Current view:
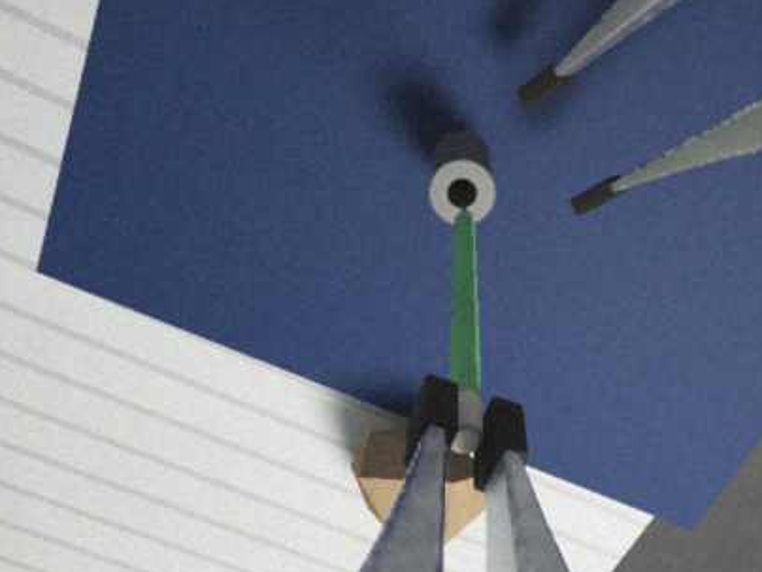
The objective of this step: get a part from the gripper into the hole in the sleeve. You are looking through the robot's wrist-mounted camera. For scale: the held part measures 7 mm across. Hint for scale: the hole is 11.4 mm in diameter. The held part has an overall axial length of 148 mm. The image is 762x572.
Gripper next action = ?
It's lined up and straight, so push it straight in.

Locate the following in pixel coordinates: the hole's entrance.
(462, 193)

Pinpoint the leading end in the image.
(464, 208)

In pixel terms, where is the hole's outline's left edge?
(446, 193)

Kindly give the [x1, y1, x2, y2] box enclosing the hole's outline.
[446, 178, 477, 208]

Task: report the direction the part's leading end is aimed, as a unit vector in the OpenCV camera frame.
[0.00, -0.49, 0.87]

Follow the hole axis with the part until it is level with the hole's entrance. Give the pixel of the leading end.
(464, 190)

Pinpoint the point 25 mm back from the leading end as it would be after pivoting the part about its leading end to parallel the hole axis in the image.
(464, 231)
